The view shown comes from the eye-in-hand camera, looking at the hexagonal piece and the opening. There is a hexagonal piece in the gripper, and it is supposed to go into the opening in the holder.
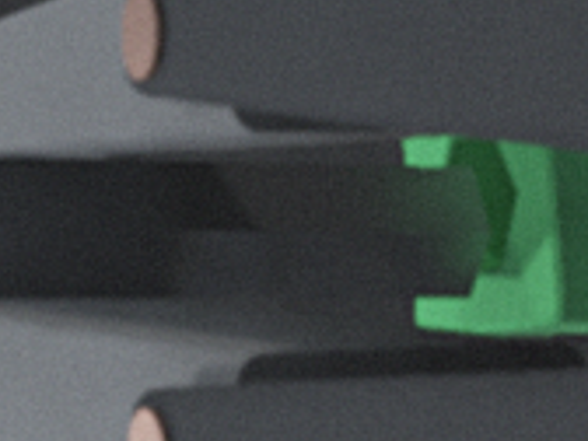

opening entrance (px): (474, 202)
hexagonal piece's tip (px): (452, 232)
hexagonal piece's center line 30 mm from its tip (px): (85, 228)
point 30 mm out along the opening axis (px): (113, 209)
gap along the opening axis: 2.9 mm
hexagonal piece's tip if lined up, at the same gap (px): (441, 202)
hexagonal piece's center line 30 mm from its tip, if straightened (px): (85, 241)
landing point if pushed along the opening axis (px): (485, 231)

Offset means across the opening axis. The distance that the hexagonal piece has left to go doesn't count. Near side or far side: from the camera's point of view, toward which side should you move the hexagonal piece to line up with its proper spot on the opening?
Far side

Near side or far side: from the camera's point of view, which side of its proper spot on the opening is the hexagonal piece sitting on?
Near side

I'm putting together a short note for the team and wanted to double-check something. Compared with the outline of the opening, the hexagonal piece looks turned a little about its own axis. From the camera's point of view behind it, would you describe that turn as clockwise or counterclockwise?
Clockwise

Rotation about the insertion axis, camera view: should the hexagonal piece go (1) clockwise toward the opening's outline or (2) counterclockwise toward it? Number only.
2

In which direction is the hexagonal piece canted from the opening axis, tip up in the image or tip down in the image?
down

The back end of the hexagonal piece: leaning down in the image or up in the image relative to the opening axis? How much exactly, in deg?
up, 2 degrees
